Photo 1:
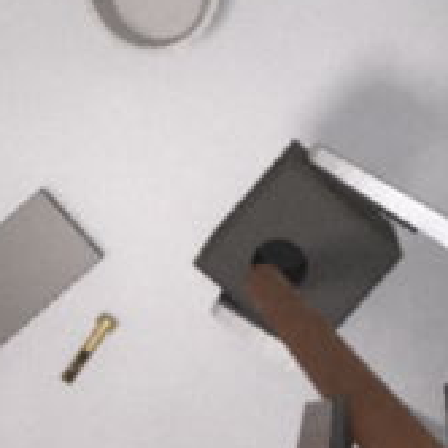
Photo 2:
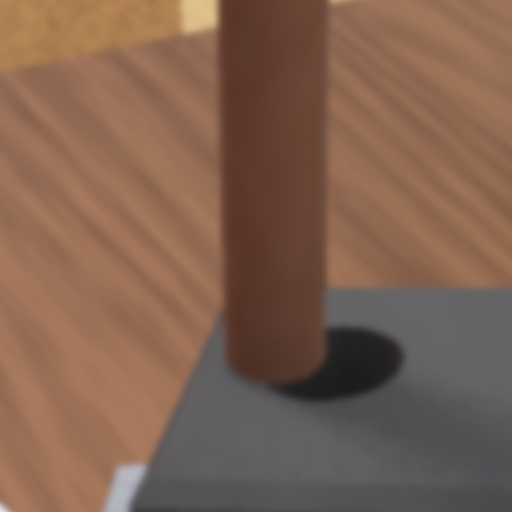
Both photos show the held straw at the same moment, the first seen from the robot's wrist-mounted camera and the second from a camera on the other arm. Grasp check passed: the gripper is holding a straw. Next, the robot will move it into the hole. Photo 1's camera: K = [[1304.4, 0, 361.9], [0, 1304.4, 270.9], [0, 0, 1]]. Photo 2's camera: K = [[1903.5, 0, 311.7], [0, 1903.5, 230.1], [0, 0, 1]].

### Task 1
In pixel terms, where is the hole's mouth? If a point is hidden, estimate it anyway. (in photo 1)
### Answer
[278, 266]
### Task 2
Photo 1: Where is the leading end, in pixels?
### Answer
[263, 282]
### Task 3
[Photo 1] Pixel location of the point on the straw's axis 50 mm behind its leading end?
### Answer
[302, 330]
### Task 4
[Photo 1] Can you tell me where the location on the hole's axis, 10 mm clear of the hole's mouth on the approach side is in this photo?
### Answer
[276, 275]
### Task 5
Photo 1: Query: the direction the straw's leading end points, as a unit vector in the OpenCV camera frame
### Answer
[-0.20, -0.15, 0.97]
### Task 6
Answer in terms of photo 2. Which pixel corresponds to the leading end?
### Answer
[274, 351]
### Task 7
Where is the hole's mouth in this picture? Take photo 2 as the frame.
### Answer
[330, 362]
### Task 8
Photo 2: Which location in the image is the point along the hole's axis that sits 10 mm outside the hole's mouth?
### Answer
[318, 249]
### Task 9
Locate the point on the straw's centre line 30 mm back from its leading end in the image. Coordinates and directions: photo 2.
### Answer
[273, 15]
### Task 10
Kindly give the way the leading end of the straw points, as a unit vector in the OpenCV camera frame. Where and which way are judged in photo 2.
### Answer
[-0.01, 0.82, 0.57]
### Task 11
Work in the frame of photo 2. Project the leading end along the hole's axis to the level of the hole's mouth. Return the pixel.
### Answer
[275, 360]
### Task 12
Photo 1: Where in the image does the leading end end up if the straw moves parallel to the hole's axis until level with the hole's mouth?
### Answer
[264, 282]
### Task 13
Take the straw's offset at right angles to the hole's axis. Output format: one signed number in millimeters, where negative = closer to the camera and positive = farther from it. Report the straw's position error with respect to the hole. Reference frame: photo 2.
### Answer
1
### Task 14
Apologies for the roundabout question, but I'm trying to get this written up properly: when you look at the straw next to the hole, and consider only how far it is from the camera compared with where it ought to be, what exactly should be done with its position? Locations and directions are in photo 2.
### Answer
Move it closer to the camera
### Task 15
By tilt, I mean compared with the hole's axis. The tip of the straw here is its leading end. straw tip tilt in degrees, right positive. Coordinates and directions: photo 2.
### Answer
-5.6
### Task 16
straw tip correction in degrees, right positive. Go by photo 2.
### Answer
5.6
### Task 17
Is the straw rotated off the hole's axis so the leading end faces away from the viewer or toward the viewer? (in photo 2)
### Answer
away
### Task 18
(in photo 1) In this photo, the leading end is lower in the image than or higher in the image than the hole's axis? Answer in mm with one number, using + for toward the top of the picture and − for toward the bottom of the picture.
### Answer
-3
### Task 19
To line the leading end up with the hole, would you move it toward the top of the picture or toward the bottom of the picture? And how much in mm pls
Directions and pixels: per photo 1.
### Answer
up, 3 mm
